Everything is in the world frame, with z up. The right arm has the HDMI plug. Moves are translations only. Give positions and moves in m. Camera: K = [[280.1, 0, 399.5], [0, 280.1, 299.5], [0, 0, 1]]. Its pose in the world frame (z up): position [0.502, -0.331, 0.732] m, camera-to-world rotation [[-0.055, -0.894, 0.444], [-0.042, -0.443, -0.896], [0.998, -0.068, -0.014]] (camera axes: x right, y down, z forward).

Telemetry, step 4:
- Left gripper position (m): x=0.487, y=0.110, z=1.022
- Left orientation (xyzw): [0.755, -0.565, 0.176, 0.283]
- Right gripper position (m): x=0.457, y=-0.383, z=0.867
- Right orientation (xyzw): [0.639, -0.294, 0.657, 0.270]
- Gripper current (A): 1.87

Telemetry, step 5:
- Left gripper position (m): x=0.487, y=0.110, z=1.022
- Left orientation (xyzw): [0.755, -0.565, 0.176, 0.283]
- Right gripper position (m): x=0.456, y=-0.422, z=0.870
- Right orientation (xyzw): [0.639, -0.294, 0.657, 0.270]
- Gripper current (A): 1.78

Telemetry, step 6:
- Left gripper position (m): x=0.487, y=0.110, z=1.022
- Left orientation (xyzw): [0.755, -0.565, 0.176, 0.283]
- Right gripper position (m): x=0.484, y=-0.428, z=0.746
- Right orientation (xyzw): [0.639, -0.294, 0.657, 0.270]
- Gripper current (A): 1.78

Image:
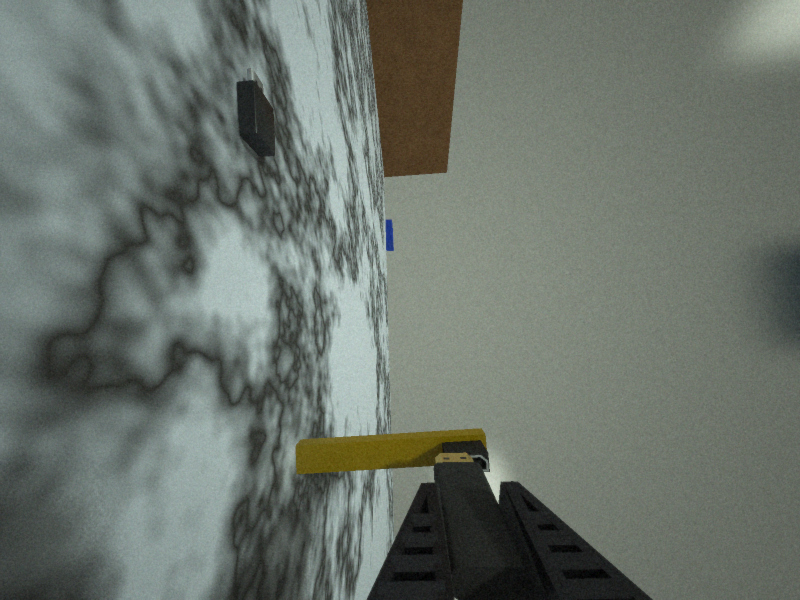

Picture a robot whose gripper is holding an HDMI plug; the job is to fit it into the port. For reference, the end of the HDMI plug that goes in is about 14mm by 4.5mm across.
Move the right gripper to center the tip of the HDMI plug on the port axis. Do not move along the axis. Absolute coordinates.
x=0.481, y=-0.429, z=0.752
